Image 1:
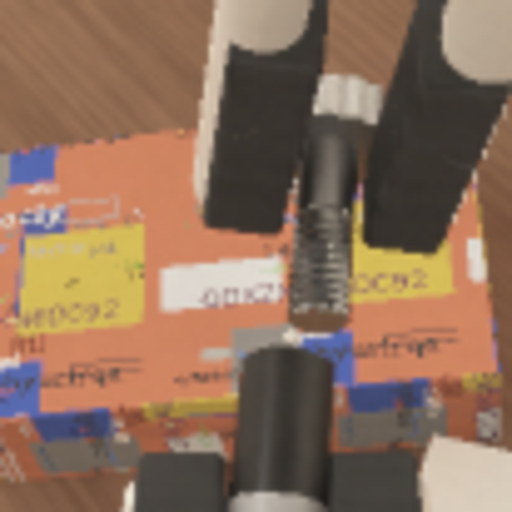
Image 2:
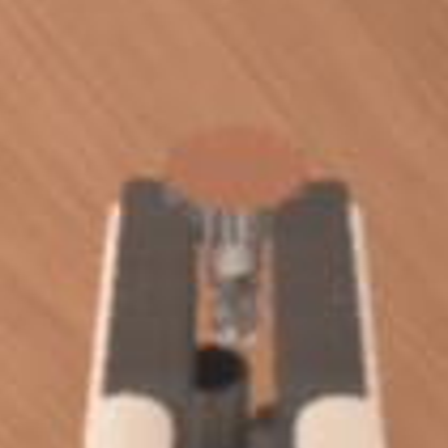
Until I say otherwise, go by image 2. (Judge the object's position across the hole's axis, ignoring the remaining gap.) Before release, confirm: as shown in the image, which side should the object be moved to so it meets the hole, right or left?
Left
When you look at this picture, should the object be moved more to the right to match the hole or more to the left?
left
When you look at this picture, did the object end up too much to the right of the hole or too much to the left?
right
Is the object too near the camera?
No
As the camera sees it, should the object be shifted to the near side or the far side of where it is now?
the near side
